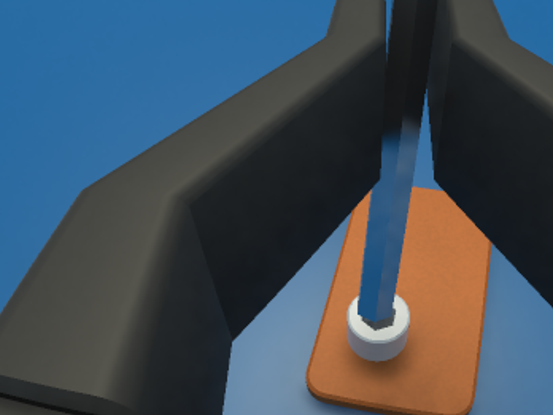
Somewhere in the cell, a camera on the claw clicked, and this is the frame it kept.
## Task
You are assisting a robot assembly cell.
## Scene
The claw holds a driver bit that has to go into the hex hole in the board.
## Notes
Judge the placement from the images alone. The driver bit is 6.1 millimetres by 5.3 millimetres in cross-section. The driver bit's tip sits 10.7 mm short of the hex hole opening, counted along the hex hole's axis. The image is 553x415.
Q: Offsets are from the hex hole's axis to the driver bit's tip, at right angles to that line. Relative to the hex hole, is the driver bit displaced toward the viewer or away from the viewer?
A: Toward the viewer

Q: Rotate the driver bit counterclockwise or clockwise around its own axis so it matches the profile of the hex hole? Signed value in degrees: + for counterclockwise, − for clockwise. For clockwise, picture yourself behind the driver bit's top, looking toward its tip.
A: -11

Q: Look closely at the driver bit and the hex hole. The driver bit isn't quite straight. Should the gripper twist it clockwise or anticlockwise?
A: clockwise

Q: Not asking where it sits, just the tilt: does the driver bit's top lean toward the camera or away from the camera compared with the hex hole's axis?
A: away

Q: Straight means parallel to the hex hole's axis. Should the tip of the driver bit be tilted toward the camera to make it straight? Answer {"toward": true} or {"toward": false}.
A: {"toward": false}

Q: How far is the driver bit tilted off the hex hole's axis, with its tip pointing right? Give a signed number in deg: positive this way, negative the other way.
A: -3

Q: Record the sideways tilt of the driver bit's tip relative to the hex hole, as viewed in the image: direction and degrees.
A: Left, 3°
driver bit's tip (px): (374, 310)
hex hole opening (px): (378, 314)
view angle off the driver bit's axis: 46°
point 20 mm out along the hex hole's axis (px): (382, 254)
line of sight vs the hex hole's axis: 28°
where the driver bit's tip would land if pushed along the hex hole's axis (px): (372, 338)
